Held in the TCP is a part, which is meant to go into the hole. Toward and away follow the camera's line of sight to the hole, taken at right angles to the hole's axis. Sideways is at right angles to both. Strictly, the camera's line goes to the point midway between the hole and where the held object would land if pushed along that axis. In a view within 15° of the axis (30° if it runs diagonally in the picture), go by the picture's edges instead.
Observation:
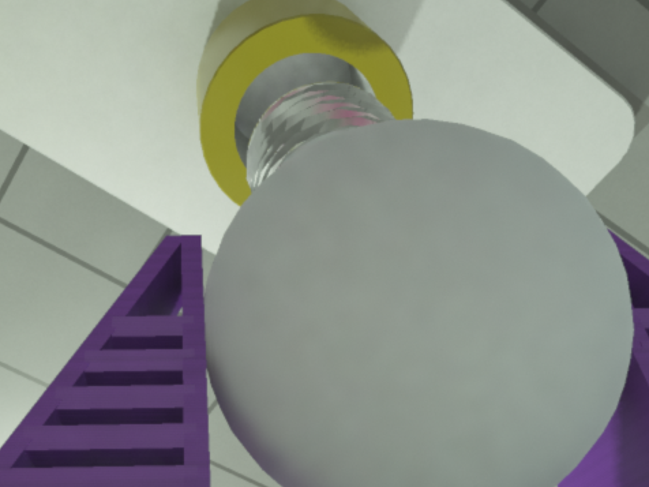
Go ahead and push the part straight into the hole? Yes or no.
Yes. It's lined up and straight, so slide it straight in.

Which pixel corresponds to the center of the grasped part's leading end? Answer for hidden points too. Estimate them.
(320, 155)

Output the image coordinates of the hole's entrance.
(306, 127)

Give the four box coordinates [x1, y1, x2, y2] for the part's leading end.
[250, 84, 391, 220]

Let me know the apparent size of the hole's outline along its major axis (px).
149 px

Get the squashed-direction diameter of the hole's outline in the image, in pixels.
136 px

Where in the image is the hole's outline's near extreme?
(275, 62)

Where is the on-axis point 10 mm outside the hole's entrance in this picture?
(314, 145)

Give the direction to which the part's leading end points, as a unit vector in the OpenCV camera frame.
[-0.01, -0.52, 0.85]

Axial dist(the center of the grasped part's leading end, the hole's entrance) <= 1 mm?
no

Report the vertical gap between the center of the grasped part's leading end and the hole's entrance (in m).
0.0163 m

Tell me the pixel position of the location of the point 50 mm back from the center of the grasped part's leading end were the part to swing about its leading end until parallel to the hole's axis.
(394, 309)

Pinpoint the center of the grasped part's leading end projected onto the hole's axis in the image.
(320, 157)

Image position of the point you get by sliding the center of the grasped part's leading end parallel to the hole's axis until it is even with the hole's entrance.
(306, 126)
